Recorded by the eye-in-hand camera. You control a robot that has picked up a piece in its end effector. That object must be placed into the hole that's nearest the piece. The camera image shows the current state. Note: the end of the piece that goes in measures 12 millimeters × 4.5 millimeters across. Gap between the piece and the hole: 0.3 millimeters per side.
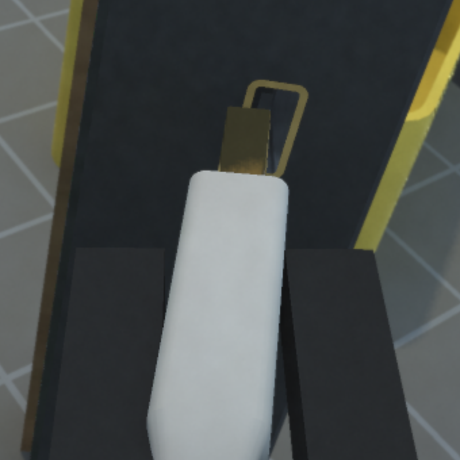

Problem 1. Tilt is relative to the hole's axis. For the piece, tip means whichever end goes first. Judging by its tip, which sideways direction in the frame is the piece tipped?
Right

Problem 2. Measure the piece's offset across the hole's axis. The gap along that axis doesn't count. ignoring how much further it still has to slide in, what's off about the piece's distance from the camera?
it's too close

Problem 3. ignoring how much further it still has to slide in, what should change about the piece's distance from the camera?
make it farther

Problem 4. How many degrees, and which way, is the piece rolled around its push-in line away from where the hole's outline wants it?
10° counterclockwise.

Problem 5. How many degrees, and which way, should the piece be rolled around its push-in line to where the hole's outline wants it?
10° clockwise.

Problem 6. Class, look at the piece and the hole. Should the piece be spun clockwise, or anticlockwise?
clockwise

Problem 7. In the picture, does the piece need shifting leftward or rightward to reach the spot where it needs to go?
It needs shifting rightward.

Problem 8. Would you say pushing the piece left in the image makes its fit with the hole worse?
Yes

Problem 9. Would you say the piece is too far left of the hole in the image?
Yes
